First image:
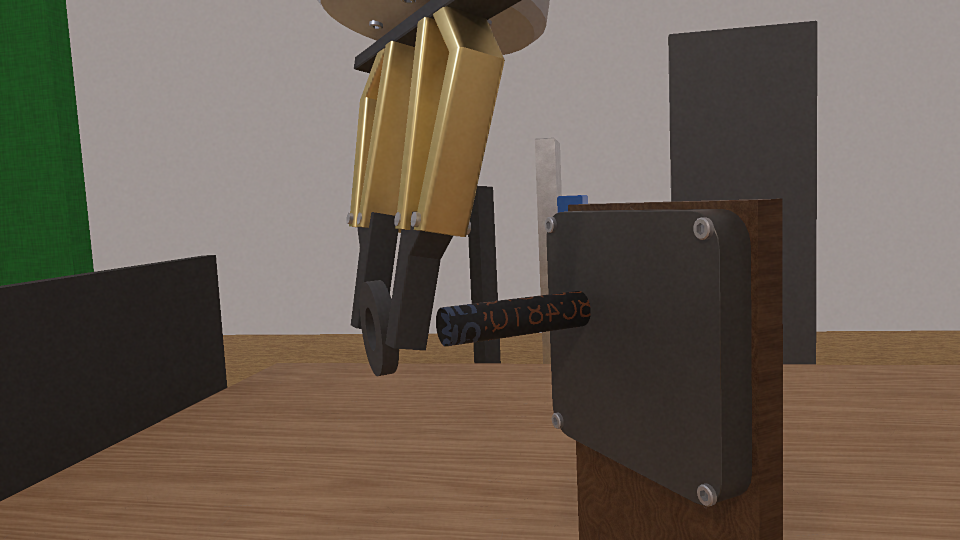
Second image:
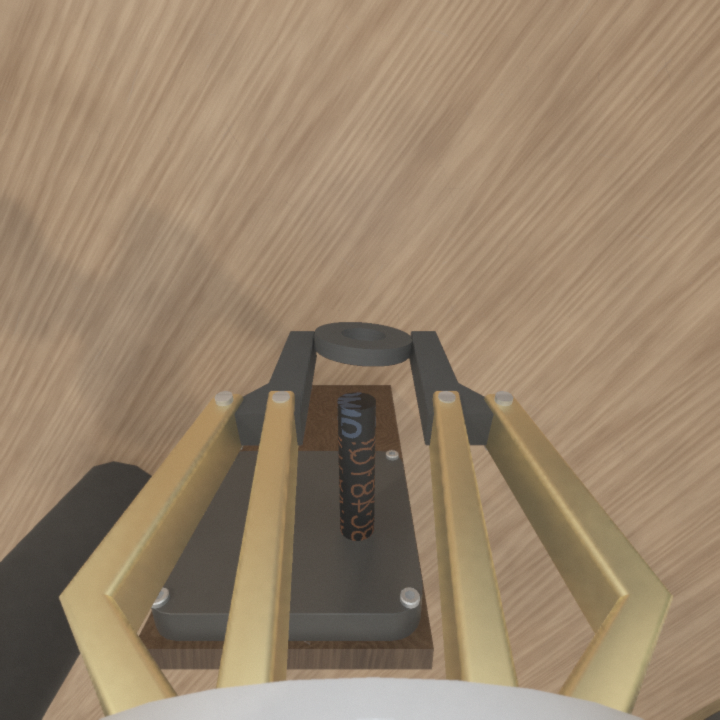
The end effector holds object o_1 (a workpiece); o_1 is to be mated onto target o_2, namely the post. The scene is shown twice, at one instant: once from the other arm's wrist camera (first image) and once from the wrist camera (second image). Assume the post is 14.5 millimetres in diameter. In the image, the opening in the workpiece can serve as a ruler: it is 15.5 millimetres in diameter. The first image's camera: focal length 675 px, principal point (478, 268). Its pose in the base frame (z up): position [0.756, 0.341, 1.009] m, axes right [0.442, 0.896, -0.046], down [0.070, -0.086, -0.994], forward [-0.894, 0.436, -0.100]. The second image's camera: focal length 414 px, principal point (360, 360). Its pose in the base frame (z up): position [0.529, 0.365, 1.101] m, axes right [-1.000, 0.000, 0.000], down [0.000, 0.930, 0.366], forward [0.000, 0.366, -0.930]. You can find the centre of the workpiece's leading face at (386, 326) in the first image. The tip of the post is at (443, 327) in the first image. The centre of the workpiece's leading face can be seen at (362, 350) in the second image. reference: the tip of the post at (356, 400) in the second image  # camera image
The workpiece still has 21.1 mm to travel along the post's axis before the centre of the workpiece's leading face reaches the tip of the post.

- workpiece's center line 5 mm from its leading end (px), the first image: (372, 328)
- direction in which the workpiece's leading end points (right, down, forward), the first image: [0.93, -0.12, 0.36]
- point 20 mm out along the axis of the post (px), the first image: (391, 333)
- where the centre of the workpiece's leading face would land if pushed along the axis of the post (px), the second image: (362, 403)
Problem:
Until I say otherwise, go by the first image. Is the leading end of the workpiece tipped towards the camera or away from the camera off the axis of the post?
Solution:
towards
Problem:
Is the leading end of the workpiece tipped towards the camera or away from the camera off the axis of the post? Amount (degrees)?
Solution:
towards, 5 degrees
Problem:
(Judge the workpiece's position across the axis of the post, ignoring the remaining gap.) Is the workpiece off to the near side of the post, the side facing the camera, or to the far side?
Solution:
far
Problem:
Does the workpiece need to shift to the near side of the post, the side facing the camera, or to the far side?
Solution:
near
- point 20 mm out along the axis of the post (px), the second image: (356, 350)
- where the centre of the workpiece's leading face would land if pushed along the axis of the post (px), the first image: (440, 319)
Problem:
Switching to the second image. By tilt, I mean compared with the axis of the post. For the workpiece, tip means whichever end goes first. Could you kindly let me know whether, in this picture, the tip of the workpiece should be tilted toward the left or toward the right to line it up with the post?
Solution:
The tip should be tilted toward the right.
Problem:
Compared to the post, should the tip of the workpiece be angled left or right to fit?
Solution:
Right.
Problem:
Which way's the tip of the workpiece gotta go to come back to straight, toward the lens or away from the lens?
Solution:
Away
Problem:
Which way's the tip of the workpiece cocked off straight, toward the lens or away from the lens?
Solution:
Toward
